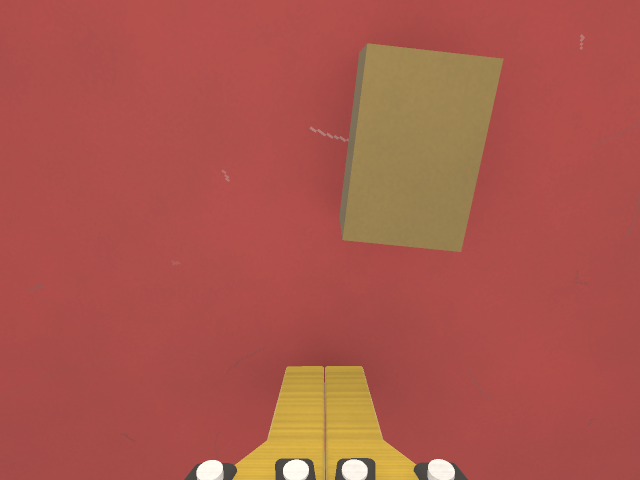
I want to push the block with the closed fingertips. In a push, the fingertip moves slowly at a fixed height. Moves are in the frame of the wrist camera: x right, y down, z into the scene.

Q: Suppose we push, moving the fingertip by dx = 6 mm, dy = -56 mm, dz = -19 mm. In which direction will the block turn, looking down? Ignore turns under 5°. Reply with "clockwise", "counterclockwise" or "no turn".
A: clockwise

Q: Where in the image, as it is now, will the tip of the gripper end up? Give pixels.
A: [351, 166]

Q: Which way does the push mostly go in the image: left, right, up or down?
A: up
